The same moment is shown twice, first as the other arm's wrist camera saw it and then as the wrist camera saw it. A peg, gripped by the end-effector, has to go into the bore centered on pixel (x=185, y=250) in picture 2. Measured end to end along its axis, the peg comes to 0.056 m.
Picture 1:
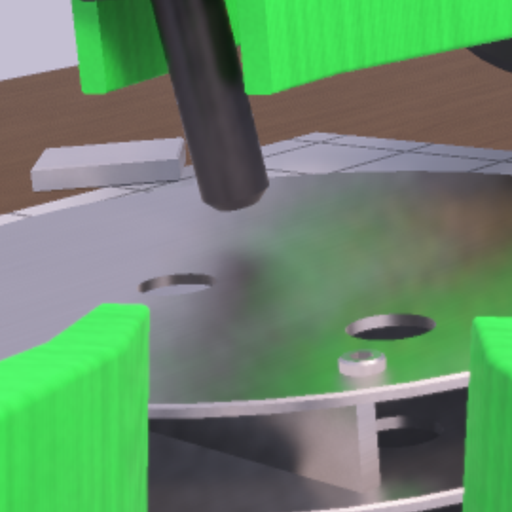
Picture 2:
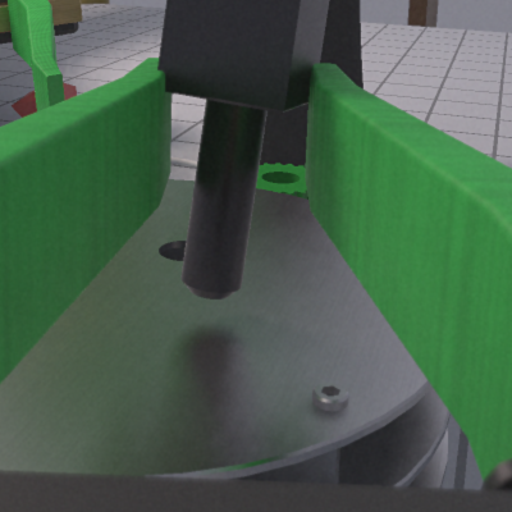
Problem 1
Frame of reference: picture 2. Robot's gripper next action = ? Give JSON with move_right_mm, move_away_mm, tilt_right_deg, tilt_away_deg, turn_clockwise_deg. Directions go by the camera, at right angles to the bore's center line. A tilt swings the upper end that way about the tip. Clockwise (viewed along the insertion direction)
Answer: {"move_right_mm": -4.9, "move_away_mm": 29.3, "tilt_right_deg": -7, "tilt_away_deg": -6, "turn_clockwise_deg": 0}
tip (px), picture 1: (238, 203)
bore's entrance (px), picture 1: (176, 284)
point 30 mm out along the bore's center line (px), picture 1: (154, 69)
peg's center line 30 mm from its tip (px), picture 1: (190, 13)
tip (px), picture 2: (209, 292)
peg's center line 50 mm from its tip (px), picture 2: (250, 11)
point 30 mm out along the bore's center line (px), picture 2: (188, 111)
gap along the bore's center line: 4 mm
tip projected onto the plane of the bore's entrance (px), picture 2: (209, 315)
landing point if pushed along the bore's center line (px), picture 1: (241, 231)
